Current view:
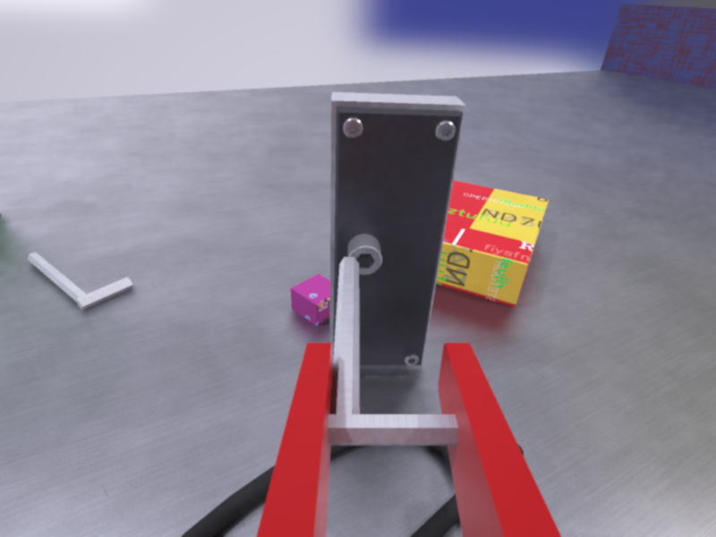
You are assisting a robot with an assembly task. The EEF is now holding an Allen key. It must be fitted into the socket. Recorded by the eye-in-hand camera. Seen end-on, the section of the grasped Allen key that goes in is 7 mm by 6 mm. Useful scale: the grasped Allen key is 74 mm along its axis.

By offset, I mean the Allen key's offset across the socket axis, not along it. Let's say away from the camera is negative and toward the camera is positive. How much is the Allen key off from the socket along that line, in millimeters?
+0.9 mm
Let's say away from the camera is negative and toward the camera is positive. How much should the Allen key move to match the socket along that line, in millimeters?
-0.9 mm
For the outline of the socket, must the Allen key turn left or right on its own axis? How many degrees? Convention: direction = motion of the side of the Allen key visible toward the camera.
right, 2 degrees
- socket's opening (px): (365, 261)
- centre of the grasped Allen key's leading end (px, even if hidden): (349, 263)
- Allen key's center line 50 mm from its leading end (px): (346, 362)
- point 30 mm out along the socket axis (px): (370, 312)
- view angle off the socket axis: 32 degrees
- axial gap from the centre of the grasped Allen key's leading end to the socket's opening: 0.23 cm
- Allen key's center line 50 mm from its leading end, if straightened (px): (353, 363)
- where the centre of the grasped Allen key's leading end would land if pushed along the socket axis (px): (349, 260)
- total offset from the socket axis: 0.58 cm
